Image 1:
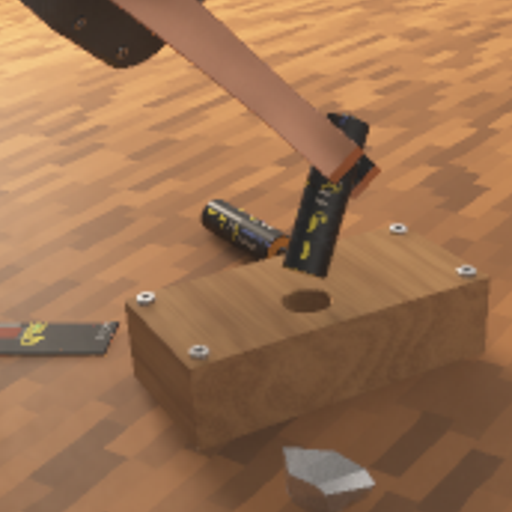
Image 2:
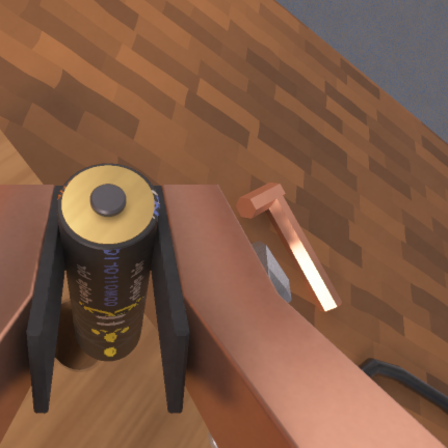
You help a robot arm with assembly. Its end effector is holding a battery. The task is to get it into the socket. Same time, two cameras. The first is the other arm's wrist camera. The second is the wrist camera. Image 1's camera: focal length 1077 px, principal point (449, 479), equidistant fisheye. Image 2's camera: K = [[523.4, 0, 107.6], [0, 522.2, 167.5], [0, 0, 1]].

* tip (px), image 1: (303, 273)
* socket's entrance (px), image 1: (306, 300)
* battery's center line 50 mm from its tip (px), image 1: (348, 119)
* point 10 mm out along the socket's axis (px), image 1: (306, 271)
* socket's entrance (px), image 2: (78, 333)
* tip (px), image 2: (108, 328)
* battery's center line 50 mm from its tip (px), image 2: (108, 202)
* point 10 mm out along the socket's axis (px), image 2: (101, 326)
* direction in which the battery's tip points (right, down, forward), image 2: [0.00, 0.60, 0.80]
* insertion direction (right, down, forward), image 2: [-0.53, 0.40, 0.75]
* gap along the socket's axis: 10.1 mm
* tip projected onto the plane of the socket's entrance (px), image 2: (84, 335)
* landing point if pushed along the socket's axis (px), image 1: (304, 302)
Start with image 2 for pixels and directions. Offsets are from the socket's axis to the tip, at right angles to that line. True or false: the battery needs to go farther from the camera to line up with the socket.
False
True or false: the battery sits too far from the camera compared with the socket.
True
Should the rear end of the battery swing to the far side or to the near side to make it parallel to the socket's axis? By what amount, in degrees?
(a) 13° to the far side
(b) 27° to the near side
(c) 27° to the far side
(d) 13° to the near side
c
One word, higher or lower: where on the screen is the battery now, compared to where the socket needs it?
lower
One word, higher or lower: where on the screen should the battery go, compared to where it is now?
higher
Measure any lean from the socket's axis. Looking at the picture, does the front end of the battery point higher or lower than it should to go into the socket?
lower
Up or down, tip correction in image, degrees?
Up 19°
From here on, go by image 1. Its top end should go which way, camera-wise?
Toward the camera.
